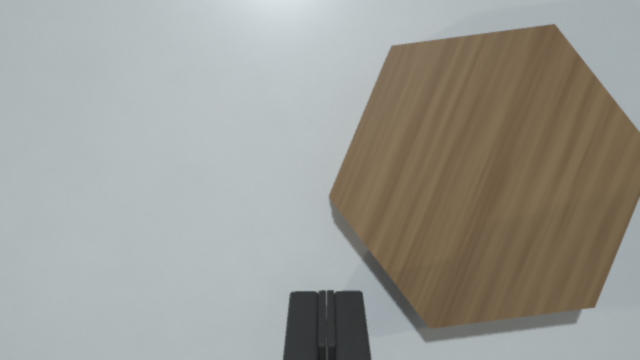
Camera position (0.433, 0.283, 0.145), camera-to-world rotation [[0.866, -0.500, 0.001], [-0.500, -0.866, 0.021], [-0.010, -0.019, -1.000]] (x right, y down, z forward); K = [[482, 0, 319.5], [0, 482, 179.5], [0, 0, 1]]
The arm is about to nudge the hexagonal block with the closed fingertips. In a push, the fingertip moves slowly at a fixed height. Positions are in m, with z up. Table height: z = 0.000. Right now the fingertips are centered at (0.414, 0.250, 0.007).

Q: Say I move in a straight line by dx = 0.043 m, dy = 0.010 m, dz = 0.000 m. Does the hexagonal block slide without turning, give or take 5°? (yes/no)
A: yes

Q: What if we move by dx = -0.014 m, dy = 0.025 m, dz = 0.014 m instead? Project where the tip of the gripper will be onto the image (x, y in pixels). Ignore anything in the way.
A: (231, 279)
